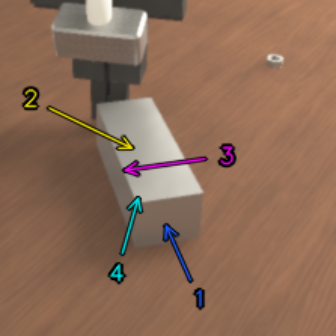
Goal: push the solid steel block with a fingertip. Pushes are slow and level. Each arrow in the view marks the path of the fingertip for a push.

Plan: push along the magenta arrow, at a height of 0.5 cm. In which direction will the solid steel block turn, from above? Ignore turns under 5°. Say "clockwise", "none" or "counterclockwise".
counterclockwise
